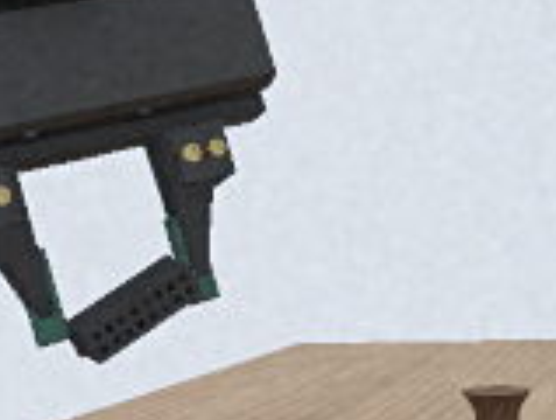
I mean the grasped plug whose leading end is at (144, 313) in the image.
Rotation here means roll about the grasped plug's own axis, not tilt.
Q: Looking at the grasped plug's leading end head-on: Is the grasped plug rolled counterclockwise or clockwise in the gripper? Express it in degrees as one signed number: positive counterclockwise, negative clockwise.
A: 19
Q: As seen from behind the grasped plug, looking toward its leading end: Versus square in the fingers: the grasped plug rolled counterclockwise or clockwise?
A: Clockwise
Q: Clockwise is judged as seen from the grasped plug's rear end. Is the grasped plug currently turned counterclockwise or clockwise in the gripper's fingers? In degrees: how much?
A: 19 deg clockwise
